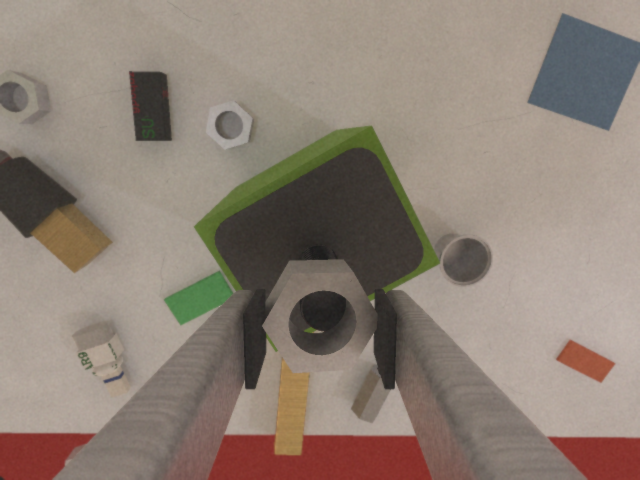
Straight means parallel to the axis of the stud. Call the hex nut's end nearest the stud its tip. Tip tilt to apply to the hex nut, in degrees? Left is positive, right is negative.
-4°
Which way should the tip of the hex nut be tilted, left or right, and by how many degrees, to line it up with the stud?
Right, 4 degrees
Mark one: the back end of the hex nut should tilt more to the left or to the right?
left
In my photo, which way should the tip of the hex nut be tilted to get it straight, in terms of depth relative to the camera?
Toward the camera
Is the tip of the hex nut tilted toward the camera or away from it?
away
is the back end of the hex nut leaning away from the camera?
no
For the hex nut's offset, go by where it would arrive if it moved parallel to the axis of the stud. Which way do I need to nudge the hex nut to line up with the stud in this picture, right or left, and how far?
Right, 3.0 mm
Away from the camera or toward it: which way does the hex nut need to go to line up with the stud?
away
